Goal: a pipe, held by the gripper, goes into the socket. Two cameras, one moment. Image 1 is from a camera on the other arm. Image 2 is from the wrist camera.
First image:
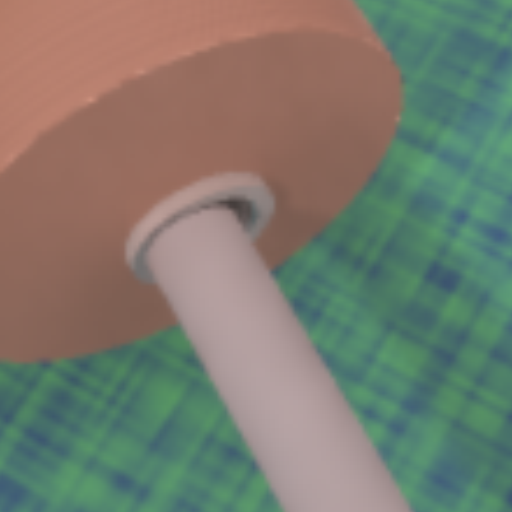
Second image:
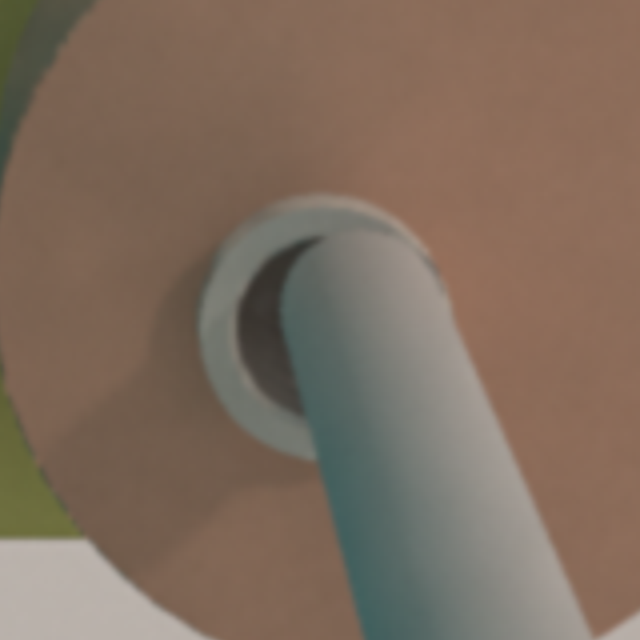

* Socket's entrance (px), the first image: [204, 236]
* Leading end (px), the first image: [191, 239]
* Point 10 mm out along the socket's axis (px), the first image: [232, 286]
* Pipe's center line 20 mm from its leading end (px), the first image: [250, 342]
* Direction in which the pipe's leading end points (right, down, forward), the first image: [-0.44, -0.72, 0.53]
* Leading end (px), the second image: [361, 310]
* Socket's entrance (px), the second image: [327, 333]
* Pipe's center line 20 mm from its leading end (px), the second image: [400, 423]
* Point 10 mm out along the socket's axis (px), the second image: [343, 386]
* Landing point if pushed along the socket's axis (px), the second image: [359, 304]
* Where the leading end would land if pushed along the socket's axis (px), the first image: [188, 233]
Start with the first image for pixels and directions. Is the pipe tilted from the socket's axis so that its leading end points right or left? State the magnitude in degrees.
1 deg left
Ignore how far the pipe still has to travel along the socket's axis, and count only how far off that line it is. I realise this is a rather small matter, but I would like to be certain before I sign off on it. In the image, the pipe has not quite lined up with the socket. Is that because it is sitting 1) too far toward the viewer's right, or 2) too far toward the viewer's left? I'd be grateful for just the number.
2
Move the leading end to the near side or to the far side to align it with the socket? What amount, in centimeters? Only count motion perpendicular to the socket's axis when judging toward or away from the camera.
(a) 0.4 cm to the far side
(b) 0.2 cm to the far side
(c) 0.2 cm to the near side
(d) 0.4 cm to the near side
a
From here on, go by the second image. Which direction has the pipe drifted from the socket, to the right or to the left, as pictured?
It has drifted to the right.
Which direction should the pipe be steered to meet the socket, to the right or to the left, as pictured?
It should be steered to the left.
